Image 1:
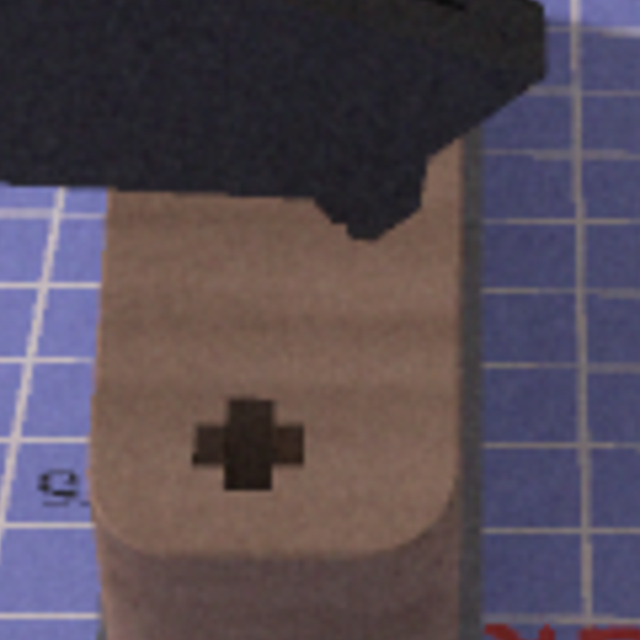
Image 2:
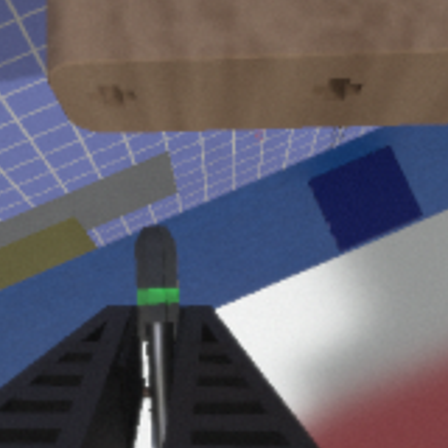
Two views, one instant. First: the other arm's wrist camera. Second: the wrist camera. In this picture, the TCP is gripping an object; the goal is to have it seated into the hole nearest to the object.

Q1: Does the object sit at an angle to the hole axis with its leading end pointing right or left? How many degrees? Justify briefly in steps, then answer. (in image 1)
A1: Leading end at [362, 217]
10 mm back along its center line: [379, 122]
If it were straight, that would be at [360, 125]
The difference has a component of 18.5 px right
At about 15.87 px/mm, that's 18.5 / 15.87 = 1.2 mm
Its back end leans asin(1.2 / 10) = 7° that way, so its leading end points left
=> Left, 7 degrees
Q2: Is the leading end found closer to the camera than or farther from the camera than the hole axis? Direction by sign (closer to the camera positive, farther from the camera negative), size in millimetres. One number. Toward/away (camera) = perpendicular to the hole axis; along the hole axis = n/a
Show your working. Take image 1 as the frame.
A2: Image 1: leading end at [362, 217], hole at [249, 444]
Image 2: leading end at [154, 226], hole at [111, 96]
Let g be the gap along the axis, d the offset away from image 1's camera, and s the offset to the right in image 1
s ≈ 8.2 mm
In image 1 it looks 14.2 mm out along the axis: 0.54 g + 0.84 d - 0.02 s = 14.2
In image 2 it looks 19.8 mm out along the axis: 0.9 g - 0.1 d + 0.42 s = 19.8
Solving: g = 18.7 mm, d = 5.1 mm
=> -5.1
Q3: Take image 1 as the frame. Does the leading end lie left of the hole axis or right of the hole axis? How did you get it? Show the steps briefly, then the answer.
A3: Leading end at [362, 217], hole at [249, 444]
Gap along the axis ≈ 18.7 mm
Pushed straight in, it lands at [366, 375]
Its miss has a component of 120.0 px right
Scale that way ≈ 14.69 px/mm
Offset = 120.0 / 14.69 = 8.2 mm
=> Right
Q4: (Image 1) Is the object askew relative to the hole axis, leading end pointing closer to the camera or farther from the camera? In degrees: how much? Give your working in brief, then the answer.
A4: Leading end at [362, 217]
10 mm back along its center line: [379, 122]
If it were straight, that would be at [360, 125]
The difference has a component of 2.7 px farther from the camera
At about 12.64 px/mm, that's 2.7 / 12.64 = 0.2 mm
Its back end leans asin(0.2 / 10) = 1° that way, so its leading end points closer to the camera
=> Closer, 1 degree
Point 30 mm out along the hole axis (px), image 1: [232, 185]
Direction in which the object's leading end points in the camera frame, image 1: [-0.18, 0.61, 0.77]
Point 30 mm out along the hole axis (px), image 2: [112, 286]
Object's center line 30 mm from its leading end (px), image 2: [164, 407]
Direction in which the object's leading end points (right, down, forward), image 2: [-0.05, -1.00, -0.03]
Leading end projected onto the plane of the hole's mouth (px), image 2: [153, 117]
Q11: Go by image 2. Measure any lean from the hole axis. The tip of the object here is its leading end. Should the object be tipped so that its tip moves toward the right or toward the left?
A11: Its tip should move toward the right.
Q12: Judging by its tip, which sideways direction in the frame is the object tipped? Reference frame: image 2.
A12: Left
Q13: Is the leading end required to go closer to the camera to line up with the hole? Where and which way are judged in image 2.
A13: Yes
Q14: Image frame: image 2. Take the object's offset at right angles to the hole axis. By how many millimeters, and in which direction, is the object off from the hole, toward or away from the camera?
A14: 6.9 mm away from the camera
